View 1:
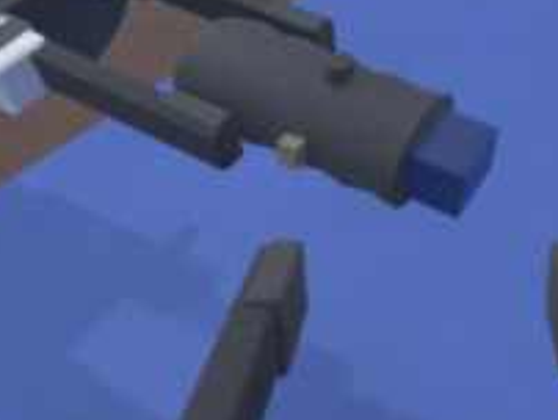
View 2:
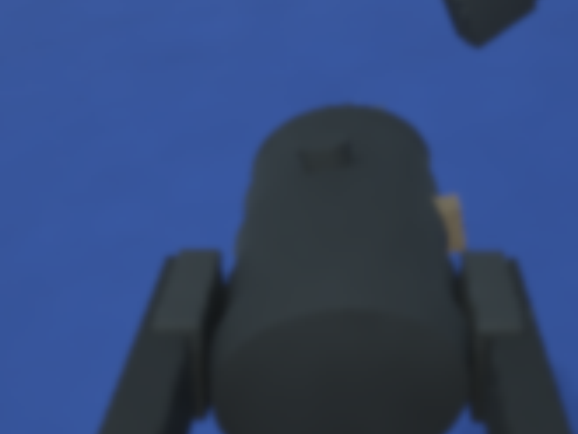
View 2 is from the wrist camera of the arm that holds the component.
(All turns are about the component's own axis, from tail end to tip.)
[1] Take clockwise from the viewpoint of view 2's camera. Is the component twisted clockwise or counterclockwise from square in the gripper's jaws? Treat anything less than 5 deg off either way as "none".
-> Counterclockwise
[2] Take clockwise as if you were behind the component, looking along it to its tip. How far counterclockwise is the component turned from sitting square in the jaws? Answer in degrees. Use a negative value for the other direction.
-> 10
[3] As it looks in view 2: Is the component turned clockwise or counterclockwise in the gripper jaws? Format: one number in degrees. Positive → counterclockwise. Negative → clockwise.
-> 10
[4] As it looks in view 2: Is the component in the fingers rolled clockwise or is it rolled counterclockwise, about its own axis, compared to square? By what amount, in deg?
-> 10 deg counterclockwise
